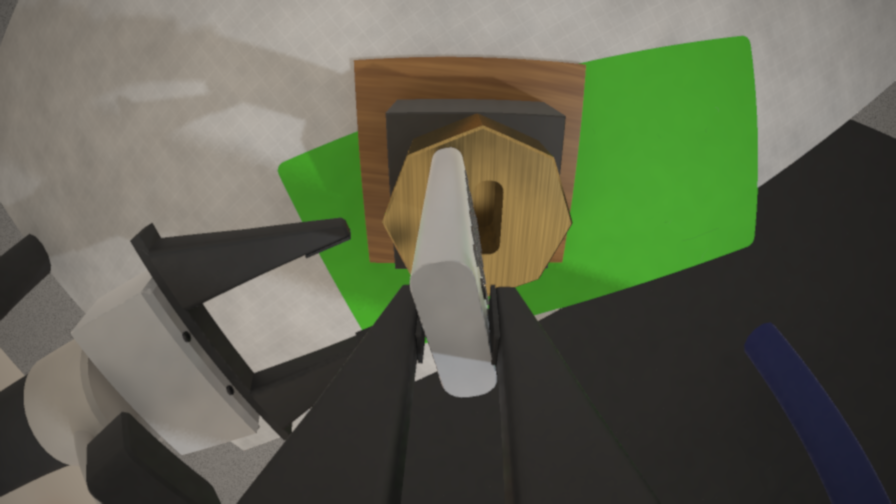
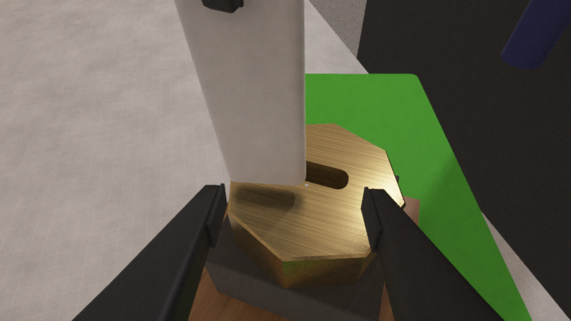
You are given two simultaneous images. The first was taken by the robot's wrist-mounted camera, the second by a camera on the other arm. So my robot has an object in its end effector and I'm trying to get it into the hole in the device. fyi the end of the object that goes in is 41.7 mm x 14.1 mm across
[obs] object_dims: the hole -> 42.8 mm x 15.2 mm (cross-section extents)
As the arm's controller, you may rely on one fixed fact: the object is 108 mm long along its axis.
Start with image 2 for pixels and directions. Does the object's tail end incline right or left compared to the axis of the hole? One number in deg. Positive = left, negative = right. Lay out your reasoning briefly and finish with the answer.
Tip at (266, 173)
50 mm back along its center line: (254, 96)
If it were straight, that would be at (259, 96)
The difference has a component of 5.4 px left
At about 2.42 px/mm, that's 5.4 / 2.42 = 2.2 mm
Its tail end leans asin(2.2 / 50) = 3° that way, so its tip points right
Answer: 3

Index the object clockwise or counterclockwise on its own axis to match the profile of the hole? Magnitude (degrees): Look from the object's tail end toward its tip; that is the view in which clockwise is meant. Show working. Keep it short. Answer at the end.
Across its tip, its midline runs from (229, 171) to (305, 176)
Matched to the hole, that would run from (232, 165) to (304, 182)
So it's rolled about 13° counterclockwise
Answer: 13° clockwise

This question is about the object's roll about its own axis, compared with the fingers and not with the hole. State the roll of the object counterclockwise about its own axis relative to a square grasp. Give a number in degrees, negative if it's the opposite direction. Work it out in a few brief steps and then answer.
Across its tip, its midline runs from (229, 171) to (305, 176)
Square in the fingers, that would run from (232, 165) to (304, 182)
So it's rolled about 13° counterclockwise
Answer: 13

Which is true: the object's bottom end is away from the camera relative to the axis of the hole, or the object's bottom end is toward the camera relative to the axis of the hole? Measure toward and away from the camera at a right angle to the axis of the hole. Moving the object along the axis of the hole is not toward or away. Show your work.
Image 2: tip at (266, 173), hole at (311, 172)
Image 1: tip at (454, 190), hole at (487, 219)
Let g be the gap along the axis, d the offset away from image 2's camera, and s the offset to the right in image 2
s ≈ -25.0 mm
In image 2 it looks -2.9 mm out along the axis: 0.64 g + 0.76 d + 0.08 s = -2.9
In image 1 it looks -12.4 mm across the axis (right is positive): 1.0 d + 0.09 s = -12.4
Solving: g = 10.6 mm, d = -10.2 mm
Answer: Toward

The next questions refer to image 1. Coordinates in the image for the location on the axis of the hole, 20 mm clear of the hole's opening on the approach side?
(491, 236)

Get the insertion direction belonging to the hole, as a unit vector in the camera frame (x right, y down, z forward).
[0.00, -0.50, 0.87]

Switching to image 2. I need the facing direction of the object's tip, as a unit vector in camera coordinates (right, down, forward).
[0.06, 0.67, 0.74]

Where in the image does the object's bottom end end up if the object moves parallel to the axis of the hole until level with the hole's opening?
(268, 186)

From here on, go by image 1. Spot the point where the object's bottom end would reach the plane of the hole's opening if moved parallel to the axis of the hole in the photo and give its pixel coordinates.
(453, 182)

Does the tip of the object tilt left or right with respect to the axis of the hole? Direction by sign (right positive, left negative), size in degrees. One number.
0

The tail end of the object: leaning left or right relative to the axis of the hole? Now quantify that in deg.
0°

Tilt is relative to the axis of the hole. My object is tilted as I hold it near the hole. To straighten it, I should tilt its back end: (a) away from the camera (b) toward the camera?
a
